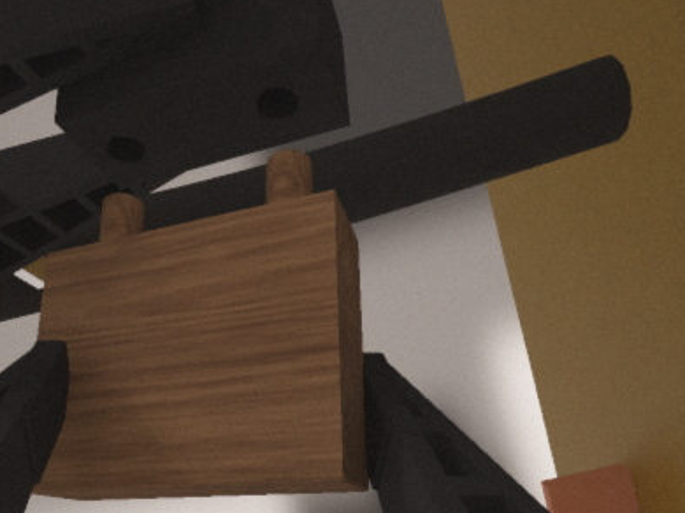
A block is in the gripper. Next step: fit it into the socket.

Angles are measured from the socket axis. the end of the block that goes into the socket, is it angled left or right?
right

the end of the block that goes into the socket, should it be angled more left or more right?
left

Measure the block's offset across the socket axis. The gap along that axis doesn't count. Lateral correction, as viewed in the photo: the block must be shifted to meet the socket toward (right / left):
Left

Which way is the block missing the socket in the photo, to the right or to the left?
It's missing it to the right.

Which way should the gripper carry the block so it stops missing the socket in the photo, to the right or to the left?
It should carry it to the left.

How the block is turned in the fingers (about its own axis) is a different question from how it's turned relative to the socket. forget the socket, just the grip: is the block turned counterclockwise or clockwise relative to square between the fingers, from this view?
counterclockwise

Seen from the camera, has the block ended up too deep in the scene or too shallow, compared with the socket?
Too shallow

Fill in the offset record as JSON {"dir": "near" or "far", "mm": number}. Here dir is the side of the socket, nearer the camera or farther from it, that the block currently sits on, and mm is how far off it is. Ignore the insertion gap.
{"dir": "near", "mm": 6.4}
